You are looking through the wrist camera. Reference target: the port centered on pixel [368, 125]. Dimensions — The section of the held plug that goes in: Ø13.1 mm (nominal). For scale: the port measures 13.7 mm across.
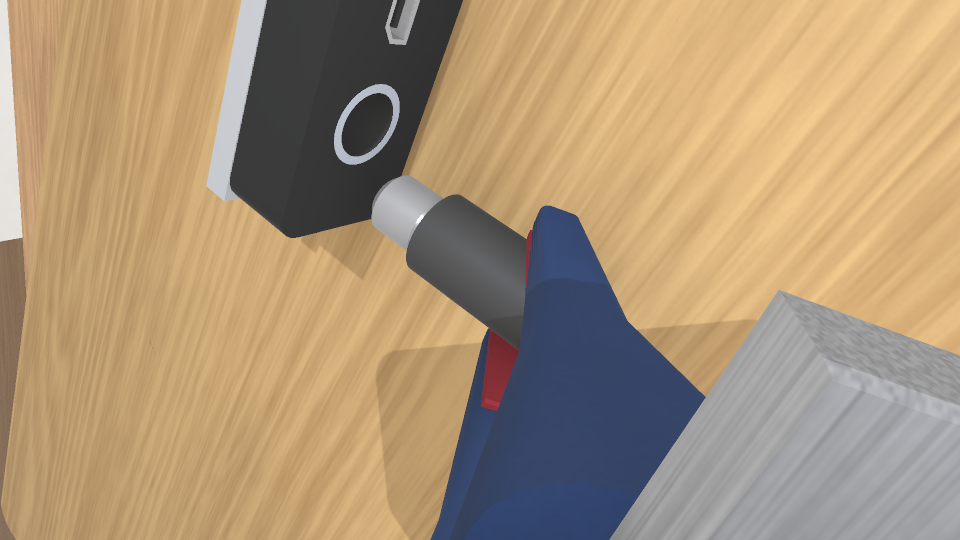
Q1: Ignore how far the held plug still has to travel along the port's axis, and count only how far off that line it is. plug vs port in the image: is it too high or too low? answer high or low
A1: low
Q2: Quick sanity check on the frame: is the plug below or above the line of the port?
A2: Below
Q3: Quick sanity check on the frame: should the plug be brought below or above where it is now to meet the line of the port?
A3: Above
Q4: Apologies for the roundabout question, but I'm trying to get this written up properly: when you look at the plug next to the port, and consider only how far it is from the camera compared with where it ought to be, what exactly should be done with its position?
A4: Move it closer to the camera
